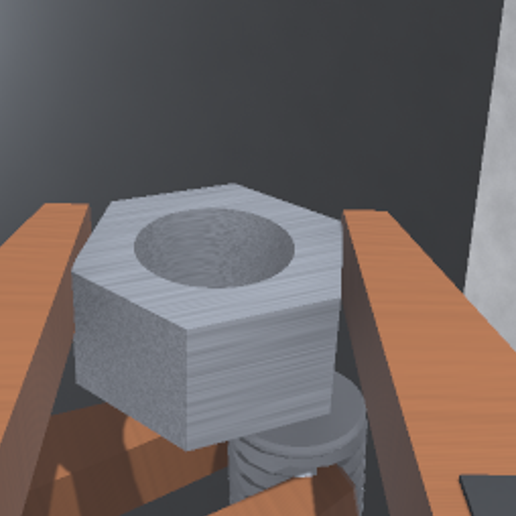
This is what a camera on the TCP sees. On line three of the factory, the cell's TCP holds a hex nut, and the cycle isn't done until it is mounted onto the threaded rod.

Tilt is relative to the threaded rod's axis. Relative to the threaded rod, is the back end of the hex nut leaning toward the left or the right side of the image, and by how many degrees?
Toward the right side, 3 degrees
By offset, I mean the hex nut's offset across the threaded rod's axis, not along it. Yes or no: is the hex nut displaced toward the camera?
Yes
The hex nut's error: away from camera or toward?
Toward the camera.
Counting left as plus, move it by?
-13.8 mm
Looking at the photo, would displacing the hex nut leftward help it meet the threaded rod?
No
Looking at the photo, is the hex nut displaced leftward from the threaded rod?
Yes
